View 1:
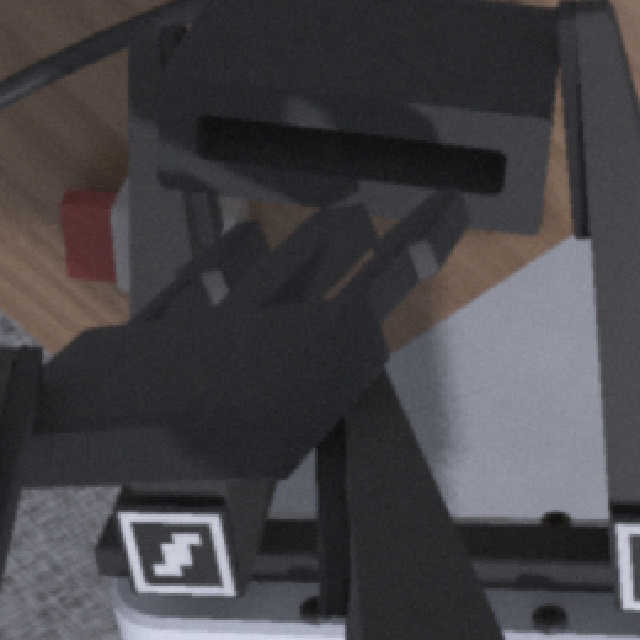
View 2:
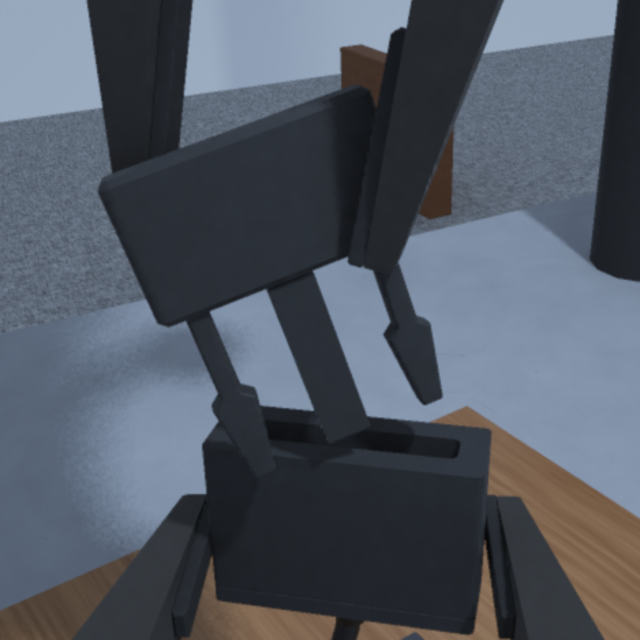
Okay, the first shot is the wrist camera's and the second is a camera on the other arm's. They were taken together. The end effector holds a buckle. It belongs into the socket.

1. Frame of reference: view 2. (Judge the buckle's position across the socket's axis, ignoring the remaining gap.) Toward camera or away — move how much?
6.4 mm away from the camera.

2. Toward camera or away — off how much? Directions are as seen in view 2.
6.4 mm toward the camera.

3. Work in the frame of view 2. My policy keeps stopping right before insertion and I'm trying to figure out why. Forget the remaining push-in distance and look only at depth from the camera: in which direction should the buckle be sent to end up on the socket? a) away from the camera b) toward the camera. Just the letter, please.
a

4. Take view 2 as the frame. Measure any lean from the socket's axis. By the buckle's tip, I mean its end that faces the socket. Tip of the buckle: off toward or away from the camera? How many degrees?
Toward, 3°

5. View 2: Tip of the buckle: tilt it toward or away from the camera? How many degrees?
Away, 3°

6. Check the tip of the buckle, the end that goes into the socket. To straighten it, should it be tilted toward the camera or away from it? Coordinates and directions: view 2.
Away from it

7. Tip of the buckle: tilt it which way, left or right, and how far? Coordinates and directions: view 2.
18° to the left

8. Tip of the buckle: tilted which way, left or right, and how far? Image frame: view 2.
18° to the right

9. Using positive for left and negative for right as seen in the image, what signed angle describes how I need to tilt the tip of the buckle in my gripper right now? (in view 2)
18°

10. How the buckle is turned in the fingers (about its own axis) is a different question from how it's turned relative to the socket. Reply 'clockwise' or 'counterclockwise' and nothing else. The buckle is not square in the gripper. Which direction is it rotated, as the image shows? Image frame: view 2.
counterclockwise

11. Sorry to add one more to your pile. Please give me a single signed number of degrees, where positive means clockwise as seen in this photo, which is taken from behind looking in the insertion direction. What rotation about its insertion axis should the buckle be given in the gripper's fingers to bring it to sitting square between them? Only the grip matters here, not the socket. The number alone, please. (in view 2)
27

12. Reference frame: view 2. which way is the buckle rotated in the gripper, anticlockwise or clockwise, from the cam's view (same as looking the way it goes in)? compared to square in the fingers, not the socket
anticlockwise

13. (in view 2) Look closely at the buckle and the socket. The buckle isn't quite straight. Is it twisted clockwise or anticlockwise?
anticlockwise
